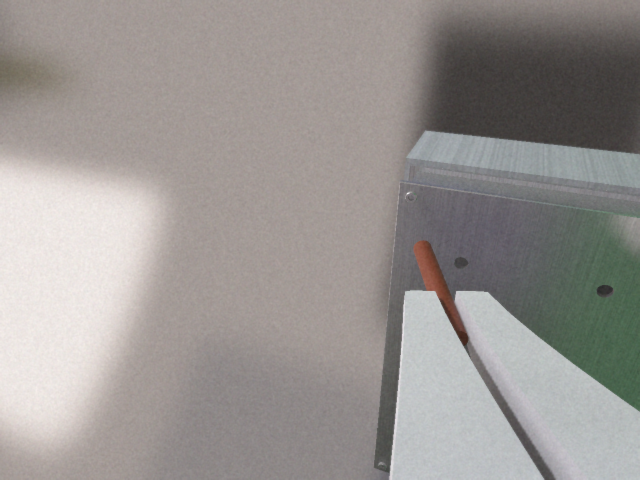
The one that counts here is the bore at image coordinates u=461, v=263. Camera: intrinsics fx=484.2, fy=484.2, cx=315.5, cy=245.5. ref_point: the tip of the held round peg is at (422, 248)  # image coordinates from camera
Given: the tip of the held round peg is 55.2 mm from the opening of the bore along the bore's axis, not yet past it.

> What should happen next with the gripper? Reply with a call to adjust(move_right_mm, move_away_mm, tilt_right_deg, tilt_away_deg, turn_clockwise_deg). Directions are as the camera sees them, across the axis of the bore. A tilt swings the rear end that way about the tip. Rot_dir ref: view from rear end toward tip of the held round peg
adjust(13.5, 33.5, -21, 4, 0)
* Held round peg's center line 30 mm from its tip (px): (445, 311)
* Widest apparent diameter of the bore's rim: 14 px
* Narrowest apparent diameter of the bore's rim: 12 px
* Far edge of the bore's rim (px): (459, 268)
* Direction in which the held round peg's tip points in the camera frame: [0.01, -0.49, 0.87]
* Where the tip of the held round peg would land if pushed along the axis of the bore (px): (451, 179)
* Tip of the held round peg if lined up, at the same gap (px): (437, 349)
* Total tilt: 21°
